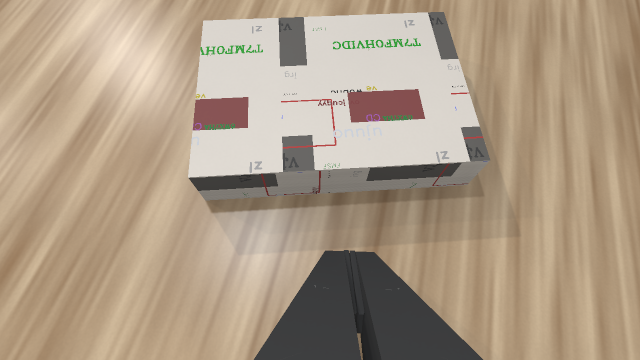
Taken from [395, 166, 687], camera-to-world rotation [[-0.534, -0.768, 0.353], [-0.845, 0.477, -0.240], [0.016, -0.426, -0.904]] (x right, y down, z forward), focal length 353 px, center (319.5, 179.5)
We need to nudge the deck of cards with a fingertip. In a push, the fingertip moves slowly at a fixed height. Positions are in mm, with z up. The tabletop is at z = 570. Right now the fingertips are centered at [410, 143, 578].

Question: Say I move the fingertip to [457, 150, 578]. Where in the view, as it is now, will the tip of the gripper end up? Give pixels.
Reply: [258, 154]

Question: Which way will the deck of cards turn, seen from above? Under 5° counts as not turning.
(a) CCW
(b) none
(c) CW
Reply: c

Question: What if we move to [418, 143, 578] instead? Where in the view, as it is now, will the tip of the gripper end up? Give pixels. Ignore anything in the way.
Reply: [334, 238]

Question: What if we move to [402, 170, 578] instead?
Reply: [287, 331]
